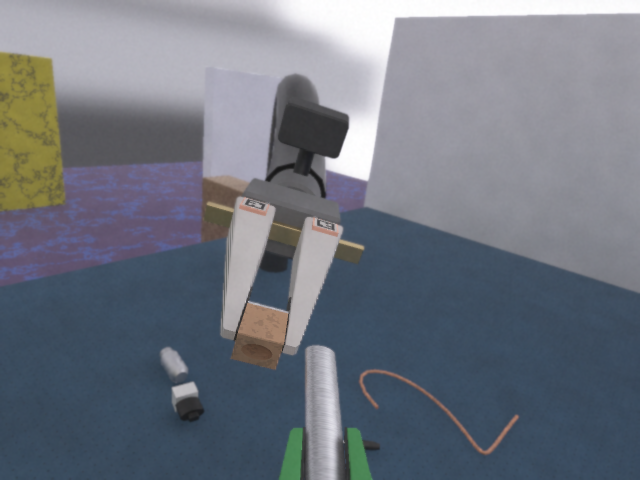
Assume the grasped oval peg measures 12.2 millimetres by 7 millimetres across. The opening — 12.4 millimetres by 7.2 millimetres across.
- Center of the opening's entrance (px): (256, 352)
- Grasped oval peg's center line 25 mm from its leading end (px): (322, 403)
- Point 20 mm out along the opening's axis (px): (248, 388)
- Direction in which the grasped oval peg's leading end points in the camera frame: [-0.03, -0.42, 0.91]
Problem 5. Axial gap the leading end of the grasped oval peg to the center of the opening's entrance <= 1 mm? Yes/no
Yes
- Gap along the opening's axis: 0.5 mm
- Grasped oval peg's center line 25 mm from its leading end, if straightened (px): (320, 400)
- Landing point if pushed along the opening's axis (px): (320, 352)
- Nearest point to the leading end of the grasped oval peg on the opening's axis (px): (256, 352)
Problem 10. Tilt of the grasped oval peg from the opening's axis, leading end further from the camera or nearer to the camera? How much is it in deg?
3° nearer
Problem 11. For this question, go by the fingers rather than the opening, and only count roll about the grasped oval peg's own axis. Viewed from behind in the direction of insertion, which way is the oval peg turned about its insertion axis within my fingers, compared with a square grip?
Clockwise
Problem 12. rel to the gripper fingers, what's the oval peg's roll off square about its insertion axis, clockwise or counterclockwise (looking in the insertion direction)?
clockwise
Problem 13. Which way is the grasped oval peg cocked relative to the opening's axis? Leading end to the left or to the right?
Left
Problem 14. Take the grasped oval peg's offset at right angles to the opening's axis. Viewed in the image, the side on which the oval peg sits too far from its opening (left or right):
Right
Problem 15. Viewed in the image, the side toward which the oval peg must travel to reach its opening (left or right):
Left
